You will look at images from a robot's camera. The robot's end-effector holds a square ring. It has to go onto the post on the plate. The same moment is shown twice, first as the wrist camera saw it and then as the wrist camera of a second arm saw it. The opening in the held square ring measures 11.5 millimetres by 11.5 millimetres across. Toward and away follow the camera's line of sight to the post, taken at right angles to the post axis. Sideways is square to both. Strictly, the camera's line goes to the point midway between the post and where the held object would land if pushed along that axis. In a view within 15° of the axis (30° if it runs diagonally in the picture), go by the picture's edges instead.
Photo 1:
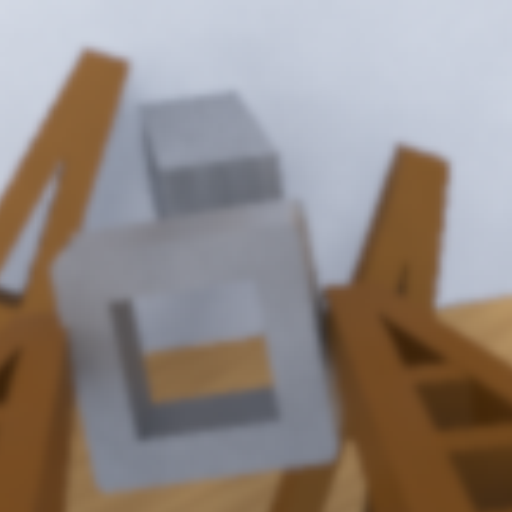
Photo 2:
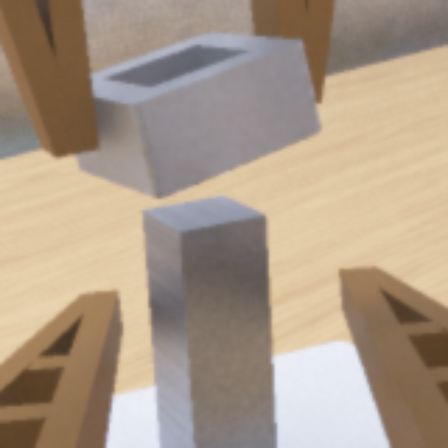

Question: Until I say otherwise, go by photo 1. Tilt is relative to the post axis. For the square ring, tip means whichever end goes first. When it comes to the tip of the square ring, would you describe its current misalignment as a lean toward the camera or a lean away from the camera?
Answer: Away
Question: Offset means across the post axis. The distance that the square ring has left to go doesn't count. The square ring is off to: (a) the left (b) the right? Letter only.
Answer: a
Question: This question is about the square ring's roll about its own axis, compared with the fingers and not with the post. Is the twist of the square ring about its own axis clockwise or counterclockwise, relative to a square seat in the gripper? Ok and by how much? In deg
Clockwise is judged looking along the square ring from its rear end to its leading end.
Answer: counterclockwise, 6 degrees
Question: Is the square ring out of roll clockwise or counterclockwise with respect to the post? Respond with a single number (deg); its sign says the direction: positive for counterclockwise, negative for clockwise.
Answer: 3
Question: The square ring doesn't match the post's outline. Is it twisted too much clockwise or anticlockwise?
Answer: anticlockwise
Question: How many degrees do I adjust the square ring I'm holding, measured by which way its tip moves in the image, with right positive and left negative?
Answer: -10°
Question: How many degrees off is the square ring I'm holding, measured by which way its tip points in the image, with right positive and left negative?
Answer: 10°
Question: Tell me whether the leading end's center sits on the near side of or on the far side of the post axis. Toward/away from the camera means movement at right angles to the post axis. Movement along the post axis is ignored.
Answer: far side
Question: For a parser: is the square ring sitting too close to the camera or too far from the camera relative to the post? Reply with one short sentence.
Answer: It is too far from the camera.
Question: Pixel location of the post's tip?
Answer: (226, 219)
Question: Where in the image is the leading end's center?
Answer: (207, 327)
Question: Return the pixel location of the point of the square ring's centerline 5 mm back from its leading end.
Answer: (201, 345)
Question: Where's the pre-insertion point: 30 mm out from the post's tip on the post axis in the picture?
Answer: (269, 316)
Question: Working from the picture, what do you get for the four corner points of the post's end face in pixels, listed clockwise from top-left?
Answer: (158, 169), (278, 152), (292, 268), (174, 285)
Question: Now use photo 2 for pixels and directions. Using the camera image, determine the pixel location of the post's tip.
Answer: (203, 212)
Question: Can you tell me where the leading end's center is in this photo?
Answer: (197, 152)
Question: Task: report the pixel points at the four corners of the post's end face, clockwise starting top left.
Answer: (141, 210), (223, 195), (266, 214), (179, 231)
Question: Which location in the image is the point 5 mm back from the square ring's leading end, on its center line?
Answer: (185, 106)
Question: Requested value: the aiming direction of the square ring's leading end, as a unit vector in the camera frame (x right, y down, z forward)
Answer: [0.24, 0.93, 0.28]
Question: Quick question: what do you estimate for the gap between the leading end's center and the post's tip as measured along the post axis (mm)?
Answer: 8.6 mm
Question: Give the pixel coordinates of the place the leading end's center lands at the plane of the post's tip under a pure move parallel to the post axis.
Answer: (202, 232)
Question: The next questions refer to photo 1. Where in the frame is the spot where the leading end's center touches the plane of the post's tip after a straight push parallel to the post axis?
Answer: (198, 299)
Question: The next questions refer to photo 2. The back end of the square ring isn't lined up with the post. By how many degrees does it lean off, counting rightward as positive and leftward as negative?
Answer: -11°
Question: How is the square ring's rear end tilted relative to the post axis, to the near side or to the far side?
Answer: near side
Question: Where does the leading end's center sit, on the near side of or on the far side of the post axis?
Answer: near side
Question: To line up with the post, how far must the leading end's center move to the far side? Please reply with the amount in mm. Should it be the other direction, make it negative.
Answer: 7.5
